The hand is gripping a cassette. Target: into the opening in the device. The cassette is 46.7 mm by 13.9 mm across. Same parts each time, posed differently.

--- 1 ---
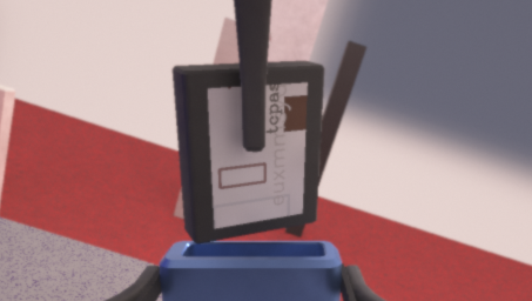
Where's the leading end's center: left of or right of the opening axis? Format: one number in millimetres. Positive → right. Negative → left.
-1
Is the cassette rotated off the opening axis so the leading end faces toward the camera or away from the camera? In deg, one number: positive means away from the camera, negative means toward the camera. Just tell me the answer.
9
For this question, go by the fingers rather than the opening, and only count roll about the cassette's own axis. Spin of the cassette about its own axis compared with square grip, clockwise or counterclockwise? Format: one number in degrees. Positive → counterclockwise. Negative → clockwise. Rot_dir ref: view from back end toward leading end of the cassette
23
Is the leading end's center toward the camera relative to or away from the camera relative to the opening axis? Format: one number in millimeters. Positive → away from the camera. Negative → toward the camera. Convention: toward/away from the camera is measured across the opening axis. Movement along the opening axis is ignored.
6
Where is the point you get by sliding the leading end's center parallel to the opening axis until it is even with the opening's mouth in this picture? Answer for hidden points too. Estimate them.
[252, 243]

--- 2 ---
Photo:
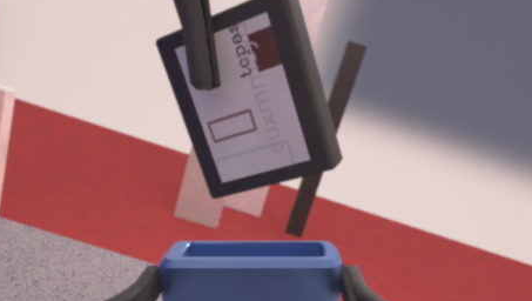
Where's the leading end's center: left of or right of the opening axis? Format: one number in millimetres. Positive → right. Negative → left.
8
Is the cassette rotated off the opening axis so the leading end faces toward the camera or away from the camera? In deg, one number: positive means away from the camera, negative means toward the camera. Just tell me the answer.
-1
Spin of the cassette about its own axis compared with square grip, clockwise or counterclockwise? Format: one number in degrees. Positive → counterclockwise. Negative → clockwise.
29
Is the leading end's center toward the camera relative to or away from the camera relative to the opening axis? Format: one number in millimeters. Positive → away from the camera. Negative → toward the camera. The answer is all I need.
3
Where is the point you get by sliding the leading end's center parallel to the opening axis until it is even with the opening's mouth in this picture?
[276, 245]

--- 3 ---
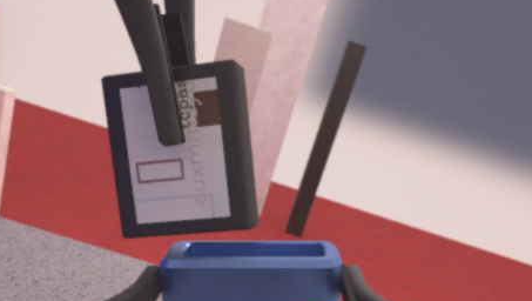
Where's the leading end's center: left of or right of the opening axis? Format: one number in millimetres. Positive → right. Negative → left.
-22
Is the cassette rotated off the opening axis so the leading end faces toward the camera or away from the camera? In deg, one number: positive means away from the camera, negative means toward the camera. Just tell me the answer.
-10
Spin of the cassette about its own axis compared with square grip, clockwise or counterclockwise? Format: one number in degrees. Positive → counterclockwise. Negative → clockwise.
1
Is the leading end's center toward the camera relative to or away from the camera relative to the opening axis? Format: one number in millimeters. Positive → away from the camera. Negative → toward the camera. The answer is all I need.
5
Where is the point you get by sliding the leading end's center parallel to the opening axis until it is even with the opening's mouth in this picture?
[192, 247]

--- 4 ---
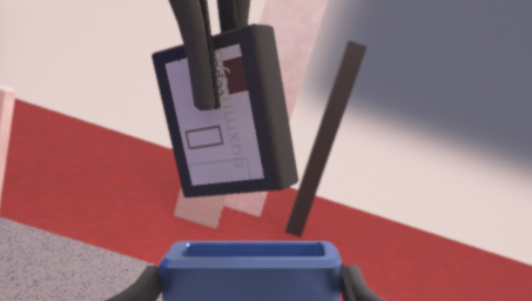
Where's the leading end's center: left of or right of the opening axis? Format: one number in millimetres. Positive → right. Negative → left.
-5
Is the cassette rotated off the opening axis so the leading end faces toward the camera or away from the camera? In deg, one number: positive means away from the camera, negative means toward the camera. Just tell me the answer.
-3
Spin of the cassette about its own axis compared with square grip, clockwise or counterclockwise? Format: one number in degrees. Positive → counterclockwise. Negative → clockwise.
0
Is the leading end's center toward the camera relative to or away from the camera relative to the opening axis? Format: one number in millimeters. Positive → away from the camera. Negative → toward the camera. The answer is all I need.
22
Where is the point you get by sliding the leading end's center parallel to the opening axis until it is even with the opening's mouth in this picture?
[240, 232]

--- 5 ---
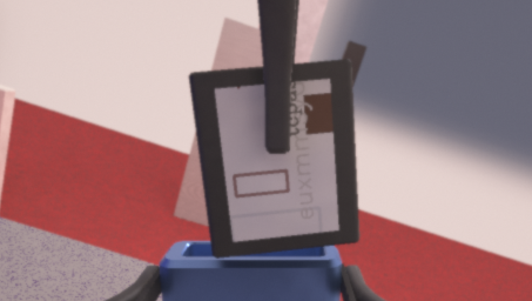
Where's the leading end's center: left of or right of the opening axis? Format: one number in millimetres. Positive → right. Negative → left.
10
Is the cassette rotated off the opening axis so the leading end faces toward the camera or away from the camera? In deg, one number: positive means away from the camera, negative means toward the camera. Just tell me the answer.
-1
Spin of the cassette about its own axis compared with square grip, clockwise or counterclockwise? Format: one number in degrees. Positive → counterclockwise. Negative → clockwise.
8
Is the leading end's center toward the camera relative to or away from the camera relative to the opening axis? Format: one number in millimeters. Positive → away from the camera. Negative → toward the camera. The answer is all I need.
-13
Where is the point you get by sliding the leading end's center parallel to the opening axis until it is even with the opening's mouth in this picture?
[285, 261]
